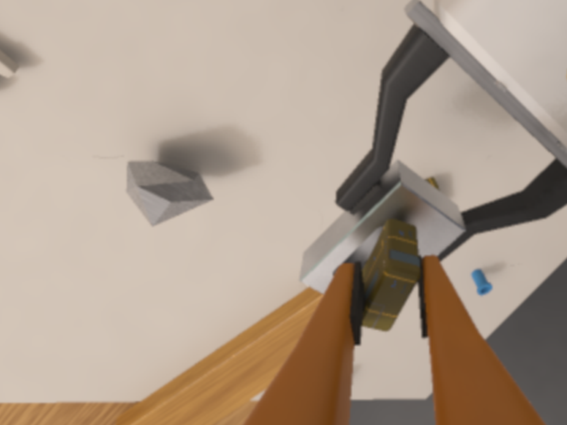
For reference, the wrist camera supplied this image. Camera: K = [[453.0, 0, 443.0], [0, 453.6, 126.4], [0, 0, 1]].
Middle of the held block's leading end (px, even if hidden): (388, 248)
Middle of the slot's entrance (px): (369, 258)
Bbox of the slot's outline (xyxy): [329, 223, 408, 290]
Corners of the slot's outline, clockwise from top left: (329, 274), (382, 223), (408, 241), (356, 290)
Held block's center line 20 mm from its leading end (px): (388, 291)
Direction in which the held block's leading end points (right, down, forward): [-0.10, -0.45, 0.89]
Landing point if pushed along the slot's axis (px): (388, 243)
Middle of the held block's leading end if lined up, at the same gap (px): (369, 263)
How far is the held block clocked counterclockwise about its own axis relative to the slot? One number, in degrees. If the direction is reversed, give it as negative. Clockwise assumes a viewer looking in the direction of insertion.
+20.6
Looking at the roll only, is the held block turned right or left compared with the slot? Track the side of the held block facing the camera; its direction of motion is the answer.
Left
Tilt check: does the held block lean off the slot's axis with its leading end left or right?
Right
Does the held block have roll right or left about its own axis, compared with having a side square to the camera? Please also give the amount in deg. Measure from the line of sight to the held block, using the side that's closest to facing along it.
Right, 21.5 deg
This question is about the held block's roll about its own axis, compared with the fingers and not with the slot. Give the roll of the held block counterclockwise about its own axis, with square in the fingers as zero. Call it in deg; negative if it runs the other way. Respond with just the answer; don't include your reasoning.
-26.7
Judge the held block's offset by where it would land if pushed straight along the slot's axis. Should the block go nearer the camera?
No
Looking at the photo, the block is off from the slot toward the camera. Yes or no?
Yes
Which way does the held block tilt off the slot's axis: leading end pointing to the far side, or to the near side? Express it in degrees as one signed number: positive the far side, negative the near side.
-1.6
